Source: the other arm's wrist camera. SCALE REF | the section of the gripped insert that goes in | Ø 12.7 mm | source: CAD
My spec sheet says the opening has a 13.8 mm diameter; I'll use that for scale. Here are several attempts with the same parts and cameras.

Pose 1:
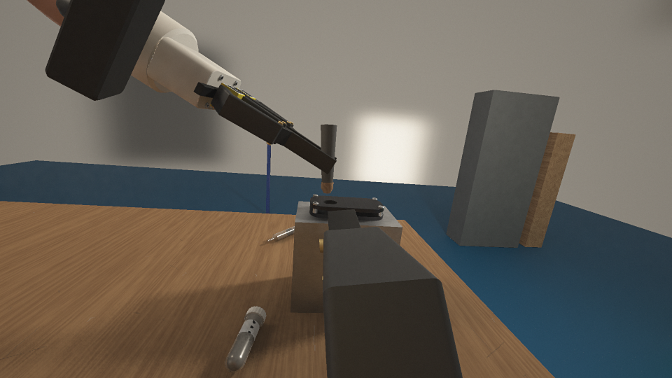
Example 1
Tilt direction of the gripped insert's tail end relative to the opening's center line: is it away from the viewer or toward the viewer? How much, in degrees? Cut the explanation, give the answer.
6 deg away
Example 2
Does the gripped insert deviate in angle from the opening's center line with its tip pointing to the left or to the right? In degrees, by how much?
3 deg right
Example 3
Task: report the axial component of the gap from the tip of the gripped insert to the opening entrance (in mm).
9.2

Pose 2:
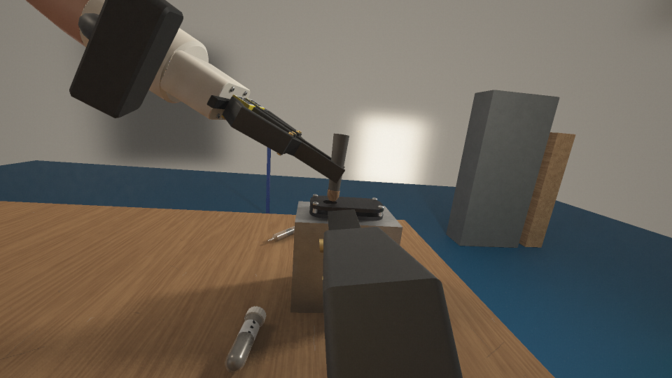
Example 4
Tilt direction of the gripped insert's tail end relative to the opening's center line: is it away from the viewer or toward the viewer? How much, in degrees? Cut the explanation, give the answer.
6 deg away
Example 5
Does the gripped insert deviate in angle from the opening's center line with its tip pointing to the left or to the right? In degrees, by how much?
3 deg left
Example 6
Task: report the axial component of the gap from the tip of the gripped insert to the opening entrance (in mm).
0.9

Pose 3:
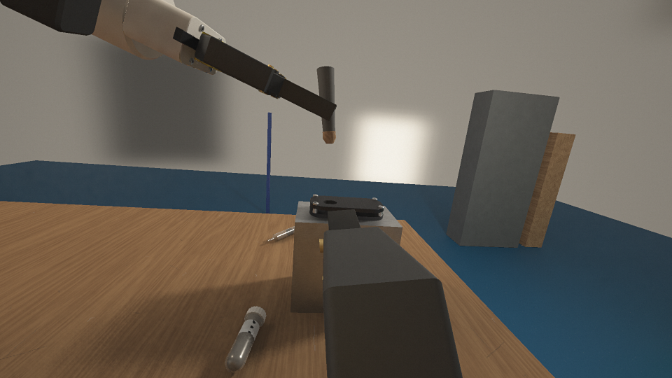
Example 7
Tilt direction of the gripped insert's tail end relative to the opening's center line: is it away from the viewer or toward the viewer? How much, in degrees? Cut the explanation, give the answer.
7 deg away
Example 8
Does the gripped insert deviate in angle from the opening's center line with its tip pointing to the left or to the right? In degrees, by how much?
8 deg right
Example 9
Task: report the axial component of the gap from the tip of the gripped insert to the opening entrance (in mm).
60.3

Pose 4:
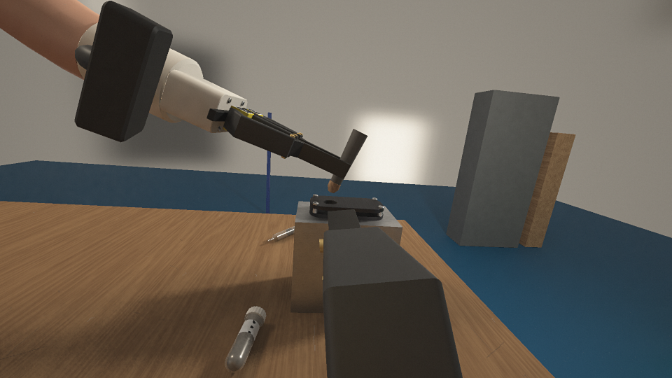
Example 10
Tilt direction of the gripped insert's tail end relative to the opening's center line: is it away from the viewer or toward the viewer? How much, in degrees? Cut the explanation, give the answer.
1 deg toward
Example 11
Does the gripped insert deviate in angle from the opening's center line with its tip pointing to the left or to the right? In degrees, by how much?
21 deg left
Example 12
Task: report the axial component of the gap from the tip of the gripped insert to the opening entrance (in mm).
9.4

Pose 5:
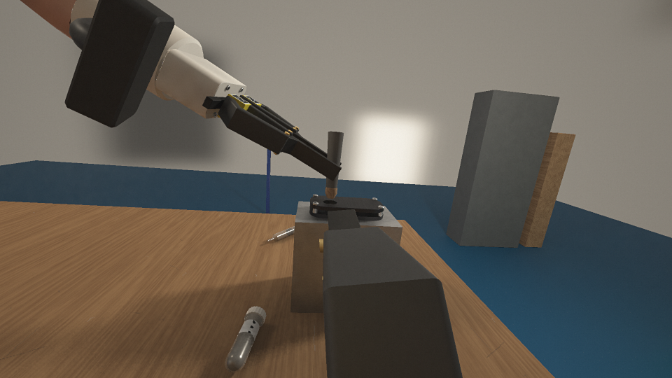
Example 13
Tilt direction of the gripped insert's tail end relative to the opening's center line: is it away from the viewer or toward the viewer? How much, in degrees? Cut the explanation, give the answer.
7 deg away
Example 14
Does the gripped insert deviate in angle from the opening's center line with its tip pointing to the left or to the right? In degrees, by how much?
0 deg
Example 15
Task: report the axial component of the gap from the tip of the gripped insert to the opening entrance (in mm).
2.7

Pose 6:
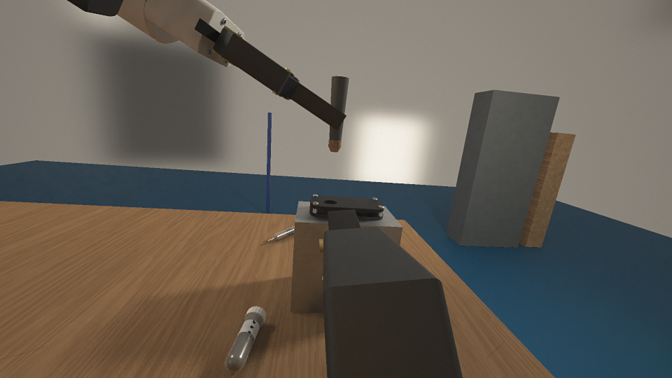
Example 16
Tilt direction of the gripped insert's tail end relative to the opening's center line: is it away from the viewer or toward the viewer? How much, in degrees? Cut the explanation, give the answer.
0 deg
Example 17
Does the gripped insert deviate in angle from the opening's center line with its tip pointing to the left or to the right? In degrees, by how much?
0 deg
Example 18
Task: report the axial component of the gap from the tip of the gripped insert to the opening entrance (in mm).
52.4

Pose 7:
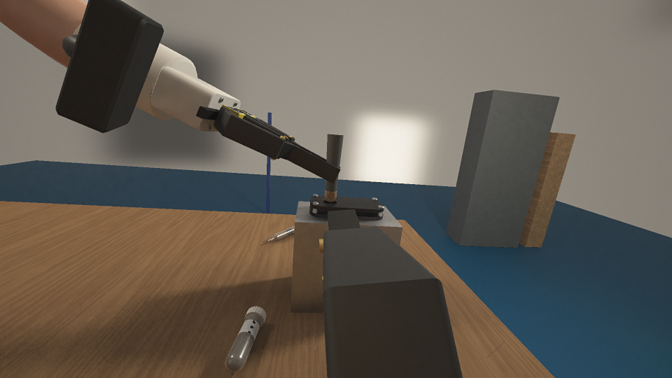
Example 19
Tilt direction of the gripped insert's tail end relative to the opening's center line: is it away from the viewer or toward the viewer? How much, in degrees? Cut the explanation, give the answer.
2 deg away
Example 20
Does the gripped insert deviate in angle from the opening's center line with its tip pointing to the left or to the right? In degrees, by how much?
0 deg
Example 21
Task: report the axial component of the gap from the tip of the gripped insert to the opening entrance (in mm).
0.3
